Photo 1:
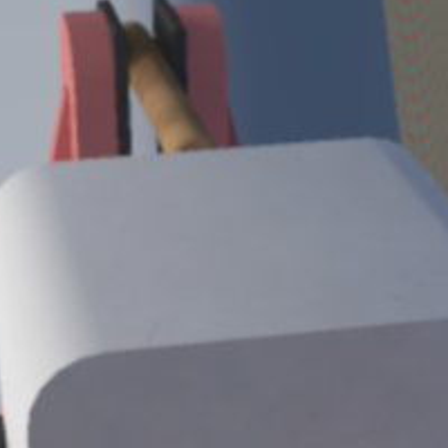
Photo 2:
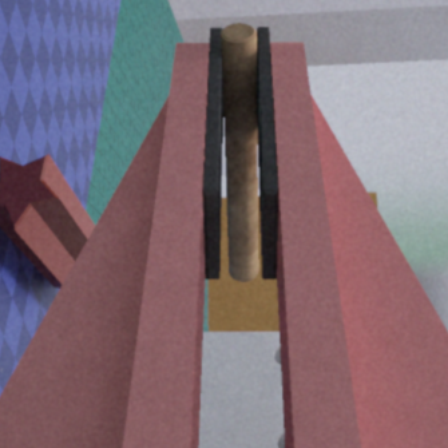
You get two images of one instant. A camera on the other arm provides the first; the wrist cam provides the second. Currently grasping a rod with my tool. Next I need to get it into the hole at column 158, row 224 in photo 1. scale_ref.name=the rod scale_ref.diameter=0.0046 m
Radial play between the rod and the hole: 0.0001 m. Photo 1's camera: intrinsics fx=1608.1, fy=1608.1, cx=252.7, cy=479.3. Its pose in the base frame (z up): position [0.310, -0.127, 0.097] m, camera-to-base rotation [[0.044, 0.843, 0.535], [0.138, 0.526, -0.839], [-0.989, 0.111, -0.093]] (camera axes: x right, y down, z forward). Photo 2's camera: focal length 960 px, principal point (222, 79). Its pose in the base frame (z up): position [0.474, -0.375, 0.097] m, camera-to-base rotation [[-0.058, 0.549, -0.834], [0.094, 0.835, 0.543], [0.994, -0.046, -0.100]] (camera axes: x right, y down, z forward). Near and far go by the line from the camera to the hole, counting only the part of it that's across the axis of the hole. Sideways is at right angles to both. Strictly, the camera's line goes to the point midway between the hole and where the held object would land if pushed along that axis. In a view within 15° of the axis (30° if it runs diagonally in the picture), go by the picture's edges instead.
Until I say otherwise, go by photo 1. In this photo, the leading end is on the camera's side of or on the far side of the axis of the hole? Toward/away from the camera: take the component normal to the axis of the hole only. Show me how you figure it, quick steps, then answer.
Photo 1: leading end at (197, 161), hole at (158, 224)
Photo 2: leading end at (243, 272), hole at (287, 355)
Let g be the gap along the axis, d the offset away from photo 1's camera, and s the offset to the right in photo 1
s ≈ 5.2 mm
In photo 1 it looks 3.9 mm out along the axis: 0.41 g - 0.91 d + 0.05 s = 3.9
In photo 2 it looks 12.1 mm out along the axis: 0.65 g - 0.72 d + 0.24 s = 12.1
Solving: g = 24.5 mm, d = 7.0 mm
Answer: far side
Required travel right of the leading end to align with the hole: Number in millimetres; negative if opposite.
-5.2
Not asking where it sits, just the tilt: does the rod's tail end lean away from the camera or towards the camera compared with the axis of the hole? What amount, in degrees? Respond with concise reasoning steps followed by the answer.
Leading end at (197, 161)
30 mm back along its center line: (149, 74)
If it were straight, that would be at (146, 64)
The difference has a component of 10.0 px away from the camera
At about 8.98 px/mm, that's 10.0 / 8.98 = 1.1 mm
Its tail end leans asin(1.1 / 30) = 2° that way, so its leading end points towards the camera
Answer: 2° away
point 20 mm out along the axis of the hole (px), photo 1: (121, 137)
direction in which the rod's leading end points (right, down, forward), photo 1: [0.20, 0.49, -0.85]
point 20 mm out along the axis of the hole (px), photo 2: (290, 271)
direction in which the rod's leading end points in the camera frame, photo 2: [0.03, 0.82, 0.58]
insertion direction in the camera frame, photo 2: [0.02, 0.84, 0.55]
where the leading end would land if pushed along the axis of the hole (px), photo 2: (244, 375)
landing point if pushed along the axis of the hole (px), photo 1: (252, 267)
